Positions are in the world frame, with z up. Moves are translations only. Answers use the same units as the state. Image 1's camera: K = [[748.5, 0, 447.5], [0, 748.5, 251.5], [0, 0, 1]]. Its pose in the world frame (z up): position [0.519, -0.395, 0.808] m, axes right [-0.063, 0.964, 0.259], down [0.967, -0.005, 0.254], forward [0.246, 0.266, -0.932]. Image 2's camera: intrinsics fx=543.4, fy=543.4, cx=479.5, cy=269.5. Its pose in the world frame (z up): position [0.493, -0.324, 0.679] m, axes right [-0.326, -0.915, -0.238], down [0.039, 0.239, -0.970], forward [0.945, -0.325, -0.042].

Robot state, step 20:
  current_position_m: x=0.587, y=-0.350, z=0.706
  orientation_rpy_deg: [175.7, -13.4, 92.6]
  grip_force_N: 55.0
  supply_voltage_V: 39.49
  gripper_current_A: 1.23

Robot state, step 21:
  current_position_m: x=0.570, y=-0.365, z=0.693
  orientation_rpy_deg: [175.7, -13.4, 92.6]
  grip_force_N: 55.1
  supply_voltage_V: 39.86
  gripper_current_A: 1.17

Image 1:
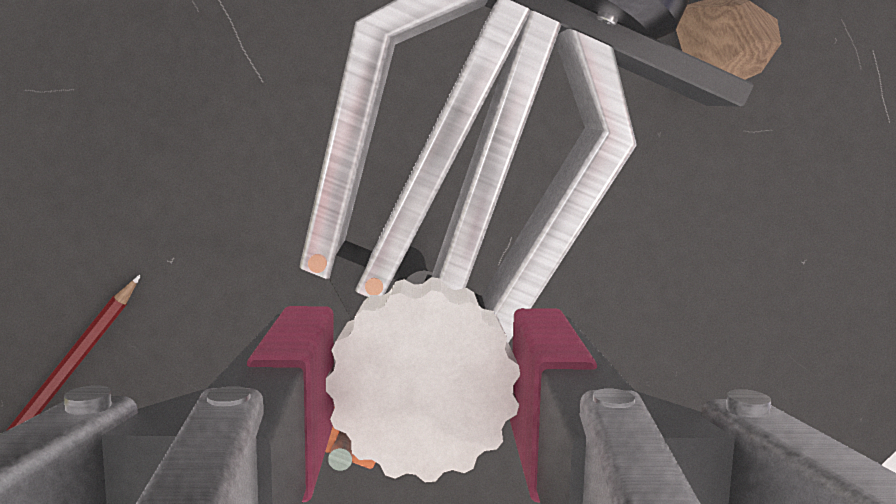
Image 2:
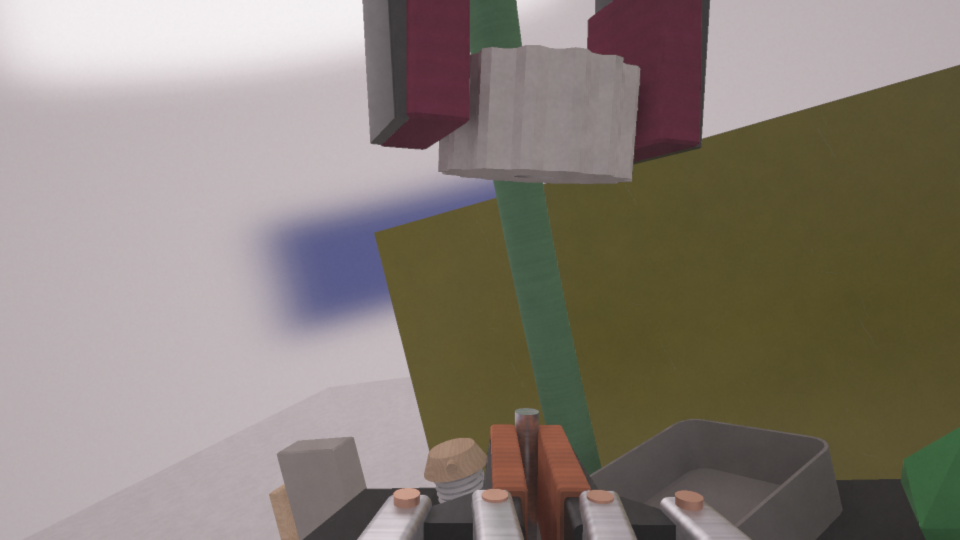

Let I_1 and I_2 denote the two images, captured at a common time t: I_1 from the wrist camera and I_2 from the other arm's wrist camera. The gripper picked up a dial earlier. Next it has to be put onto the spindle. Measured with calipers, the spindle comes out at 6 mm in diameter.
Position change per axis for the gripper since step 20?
x=-0.017, y=-0.015, z=-0.013
